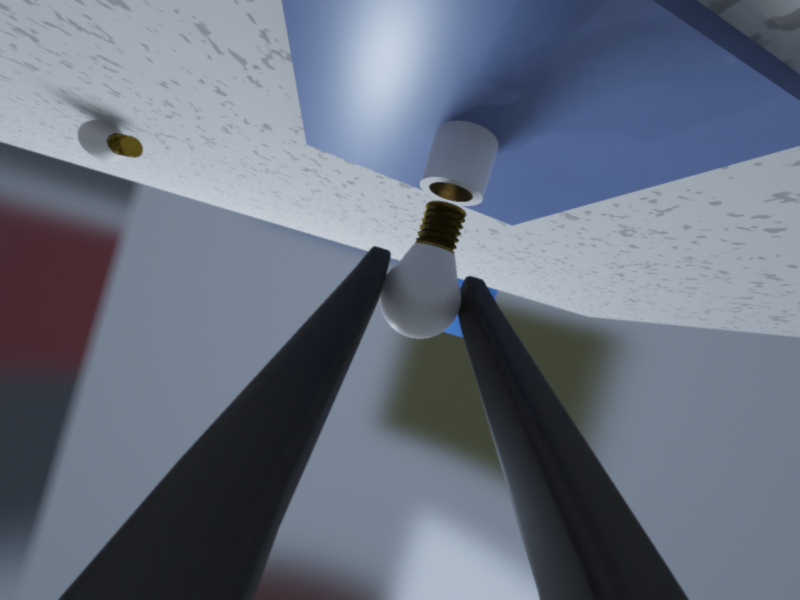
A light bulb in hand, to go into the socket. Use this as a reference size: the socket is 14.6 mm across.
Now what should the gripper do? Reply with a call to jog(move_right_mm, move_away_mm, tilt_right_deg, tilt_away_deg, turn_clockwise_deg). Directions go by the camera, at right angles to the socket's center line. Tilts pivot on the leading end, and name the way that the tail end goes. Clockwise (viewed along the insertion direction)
jog(-0.3, -0.2, 0, 0, 0)

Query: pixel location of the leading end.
[446, 208]

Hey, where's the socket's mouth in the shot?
[450, 192]

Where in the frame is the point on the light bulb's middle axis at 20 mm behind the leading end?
[428, 267]

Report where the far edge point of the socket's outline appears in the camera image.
[448, 200]

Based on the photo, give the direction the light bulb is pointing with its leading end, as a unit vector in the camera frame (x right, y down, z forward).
[0.29, -0.96, -0.01]

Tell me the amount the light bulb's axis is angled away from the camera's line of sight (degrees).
72

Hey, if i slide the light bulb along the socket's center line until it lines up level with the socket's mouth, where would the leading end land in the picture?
[451, 193]

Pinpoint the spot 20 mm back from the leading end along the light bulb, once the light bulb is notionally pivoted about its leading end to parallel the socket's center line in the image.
[428, 267]
